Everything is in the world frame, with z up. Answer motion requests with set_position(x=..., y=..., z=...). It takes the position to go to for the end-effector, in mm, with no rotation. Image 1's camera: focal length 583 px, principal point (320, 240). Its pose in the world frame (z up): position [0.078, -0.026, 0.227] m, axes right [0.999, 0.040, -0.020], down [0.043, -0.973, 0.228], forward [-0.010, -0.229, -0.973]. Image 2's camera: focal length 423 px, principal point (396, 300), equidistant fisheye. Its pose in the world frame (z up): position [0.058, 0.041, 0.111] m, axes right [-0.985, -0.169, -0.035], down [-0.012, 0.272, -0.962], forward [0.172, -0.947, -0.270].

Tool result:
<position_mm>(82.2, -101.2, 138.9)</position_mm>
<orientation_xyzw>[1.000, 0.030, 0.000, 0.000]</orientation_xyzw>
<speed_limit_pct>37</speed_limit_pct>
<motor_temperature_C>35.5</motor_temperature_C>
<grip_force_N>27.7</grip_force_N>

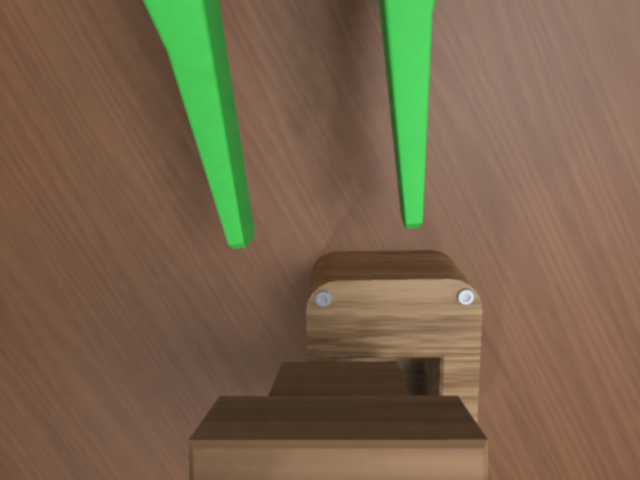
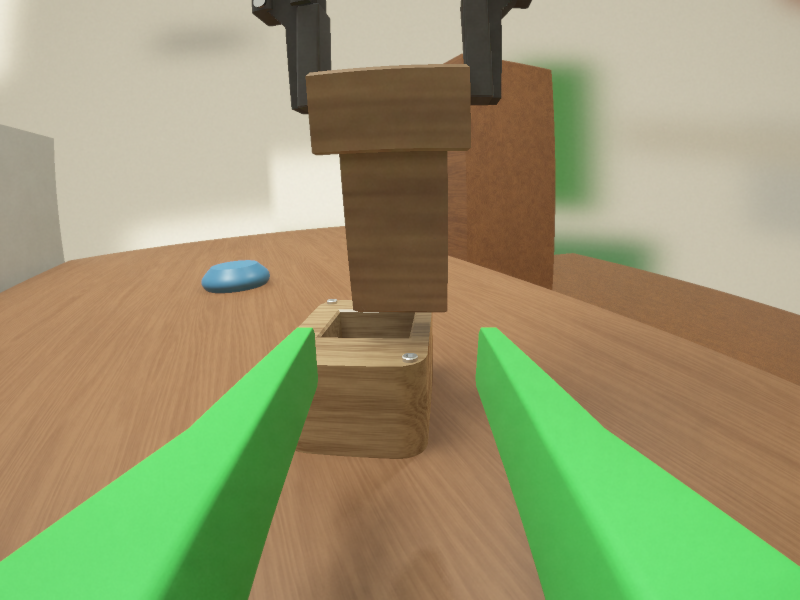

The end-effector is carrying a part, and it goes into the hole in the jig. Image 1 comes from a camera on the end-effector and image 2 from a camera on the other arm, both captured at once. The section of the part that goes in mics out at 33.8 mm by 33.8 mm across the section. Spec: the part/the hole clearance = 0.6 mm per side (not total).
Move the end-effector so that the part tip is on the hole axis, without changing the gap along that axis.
set_position(x=97.4, y=-105.9, z=138.9)

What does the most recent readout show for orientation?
[1.000, 0.030, 0.000, 0.000]

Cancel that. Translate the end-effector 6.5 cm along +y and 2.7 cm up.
set_position(x=82.2, y=-36.2, z=165.9)
